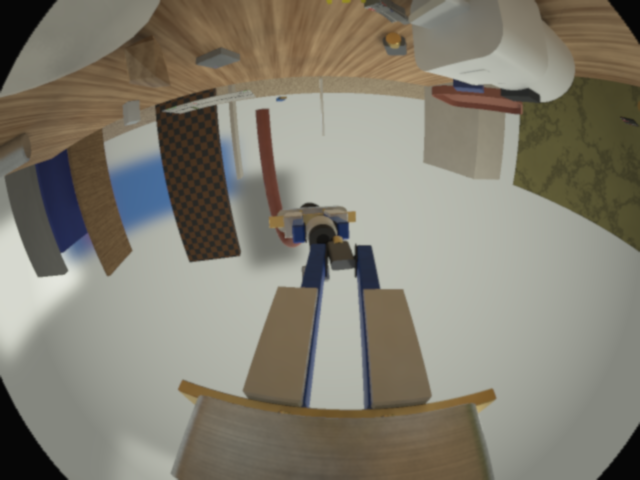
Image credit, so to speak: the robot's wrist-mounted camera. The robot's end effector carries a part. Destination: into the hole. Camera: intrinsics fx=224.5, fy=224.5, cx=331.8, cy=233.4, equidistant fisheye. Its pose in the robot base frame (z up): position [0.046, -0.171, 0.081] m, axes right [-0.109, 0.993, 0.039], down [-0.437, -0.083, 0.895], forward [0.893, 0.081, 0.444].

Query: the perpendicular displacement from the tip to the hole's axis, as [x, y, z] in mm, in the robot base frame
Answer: [-0.4, -9.9, 3.4]
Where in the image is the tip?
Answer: (336, 241)
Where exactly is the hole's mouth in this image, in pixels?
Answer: (323, 240)
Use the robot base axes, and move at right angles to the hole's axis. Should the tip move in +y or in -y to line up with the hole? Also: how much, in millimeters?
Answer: -y, 9.9 mm
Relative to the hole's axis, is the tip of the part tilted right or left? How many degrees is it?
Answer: right, 2°
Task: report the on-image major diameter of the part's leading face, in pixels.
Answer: 13 px
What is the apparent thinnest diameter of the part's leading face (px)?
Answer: 11 px
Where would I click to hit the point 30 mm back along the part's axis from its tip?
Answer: (343, 265)
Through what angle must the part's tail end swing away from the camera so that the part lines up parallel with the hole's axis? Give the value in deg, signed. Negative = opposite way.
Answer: -6
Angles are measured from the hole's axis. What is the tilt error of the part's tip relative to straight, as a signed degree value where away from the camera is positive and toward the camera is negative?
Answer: -6°
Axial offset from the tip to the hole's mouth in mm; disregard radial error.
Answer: 10.7 mm
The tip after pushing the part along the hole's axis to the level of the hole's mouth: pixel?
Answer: (334, 235)
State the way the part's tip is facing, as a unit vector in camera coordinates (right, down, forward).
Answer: [-0.15, -0.53, 0.83]
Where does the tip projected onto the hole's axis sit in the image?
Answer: (324, 246)
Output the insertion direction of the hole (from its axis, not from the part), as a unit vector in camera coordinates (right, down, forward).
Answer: [-0.16, -0.44, 0.88]
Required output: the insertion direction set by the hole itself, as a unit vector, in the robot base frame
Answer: [1.00, -0.05, -0.01]
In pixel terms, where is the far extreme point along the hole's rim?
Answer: (324, 245)
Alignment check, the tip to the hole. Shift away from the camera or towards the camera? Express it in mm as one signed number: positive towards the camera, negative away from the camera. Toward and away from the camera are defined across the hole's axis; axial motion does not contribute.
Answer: -1.1
